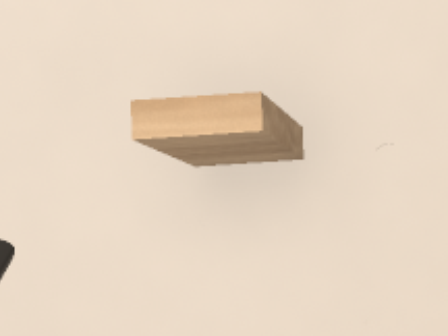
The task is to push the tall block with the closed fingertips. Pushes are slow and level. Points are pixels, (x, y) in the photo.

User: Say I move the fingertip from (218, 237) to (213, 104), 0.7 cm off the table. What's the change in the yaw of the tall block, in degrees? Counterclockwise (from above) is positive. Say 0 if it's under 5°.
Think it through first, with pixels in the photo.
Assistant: In the photo, it goes mostly up.
The center of mass is at (225, 132). Projected to the push's height, it's at (245, 145).
The push's line passes left of the center of mass.
Pushing up, left of the center of mass, turns it clockwise.
Answer: -57
